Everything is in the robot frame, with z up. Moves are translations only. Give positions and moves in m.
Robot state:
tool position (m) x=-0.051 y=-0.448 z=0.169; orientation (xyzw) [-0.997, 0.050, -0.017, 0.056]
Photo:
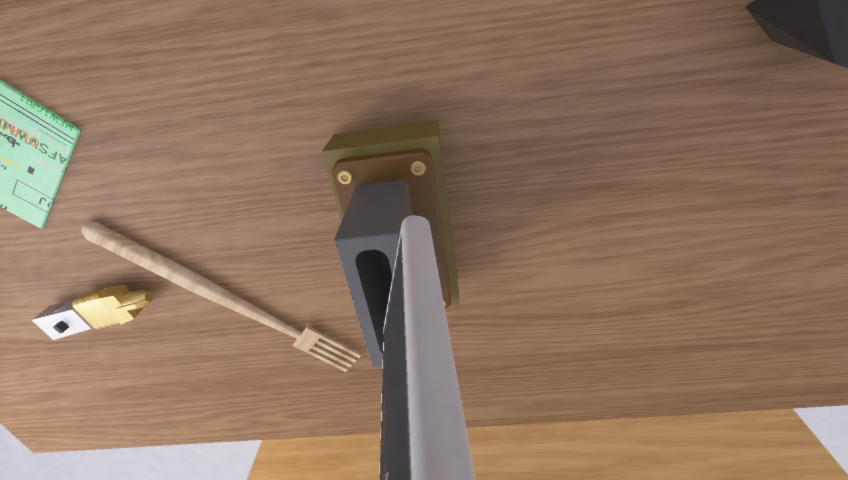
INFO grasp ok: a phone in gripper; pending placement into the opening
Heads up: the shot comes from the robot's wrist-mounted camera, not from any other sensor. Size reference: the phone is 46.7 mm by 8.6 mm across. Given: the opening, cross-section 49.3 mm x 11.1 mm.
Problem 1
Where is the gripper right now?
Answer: x=-0.051 y=-0.448 z=0.169
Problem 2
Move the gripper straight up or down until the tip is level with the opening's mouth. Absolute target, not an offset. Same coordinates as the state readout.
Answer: x=-0.051 y=-0.448 z=0.167
